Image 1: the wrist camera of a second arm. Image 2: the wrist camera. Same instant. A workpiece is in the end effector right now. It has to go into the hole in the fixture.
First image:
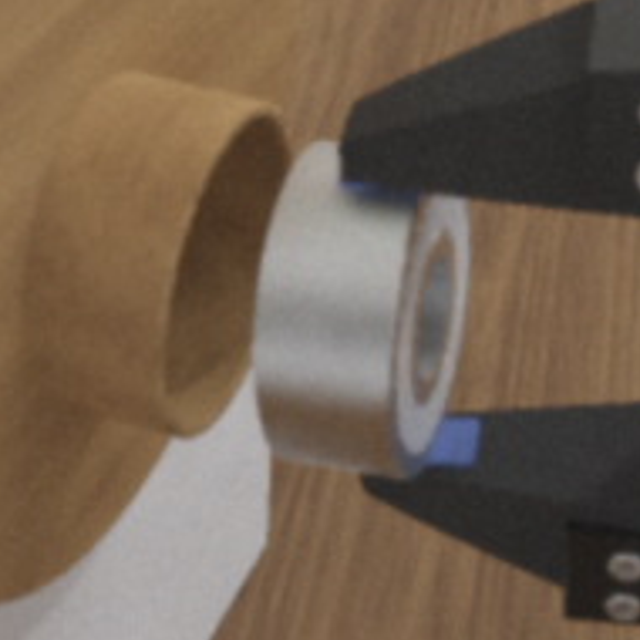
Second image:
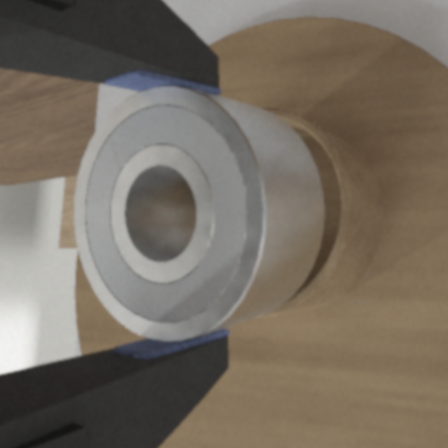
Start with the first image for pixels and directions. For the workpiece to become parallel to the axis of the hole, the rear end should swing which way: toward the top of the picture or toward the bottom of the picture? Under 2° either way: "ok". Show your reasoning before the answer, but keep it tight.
Leading end at [307, 302]
10 mm back along its center line: [377, 311]
If it were straight, that would be at [375, 320]
The difference has a component of 9.7 px toward the top of the picture
At about 7.36 px/mm, that's 9.7 / 7.36 = 1.3 mm
Its rear end leans asin(1.3 / 10) = 7° that way, so its leading end points toward the bottom of the picture
=> Down

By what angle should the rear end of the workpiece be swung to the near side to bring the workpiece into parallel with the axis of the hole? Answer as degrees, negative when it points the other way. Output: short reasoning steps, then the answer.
Leading end at [307, 302]
10 mm back along its center line: [377, 311]
If it were straight, that would be at [375, 320]
The difference has a component of 0.5 px to the near side
At about 1.65 px/mm, that's 0.5 / 1.65 = 0.3 mm
Its rear end leans asin(0.3 / 10) = 2° that way, so its leading end points to the far side
=> -2

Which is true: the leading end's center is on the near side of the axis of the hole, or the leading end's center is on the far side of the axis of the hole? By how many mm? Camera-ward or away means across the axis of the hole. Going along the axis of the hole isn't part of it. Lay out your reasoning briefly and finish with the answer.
The first image: leading end at [307, 302], hole at [232, 275]
The second image: leading end at [231, 211], hole at [253, 210]
Let g be the gap along the axis, d the offset away from the first image's camera, and s the offset downward in the first image
s ≈ 1.0 mm
In the first image it looks 11.1 mm out along the axis: 0.95 g + 0.31 d = 11.1
In the second image it looks 4.3 mm out along the axis: 0.58 g + 0.72 d - 0.39 s = 4.3
Solving: g = 13.0 mm, d = -3.9 mm
=> 3.9 mm to the near side

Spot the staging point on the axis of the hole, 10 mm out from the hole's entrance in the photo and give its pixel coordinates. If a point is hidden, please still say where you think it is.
[296, 292]

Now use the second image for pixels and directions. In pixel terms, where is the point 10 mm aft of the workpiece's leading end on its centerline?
[194, 212]

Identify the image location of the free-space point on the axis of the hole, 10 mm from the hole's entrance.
[226, 205]

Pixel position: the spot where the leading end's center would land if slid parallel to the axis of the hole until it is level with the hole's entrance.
[267, 217]

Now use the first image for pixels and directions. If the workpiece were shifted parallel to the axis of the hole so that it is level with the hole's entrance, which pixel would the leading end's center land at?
[221, 280]
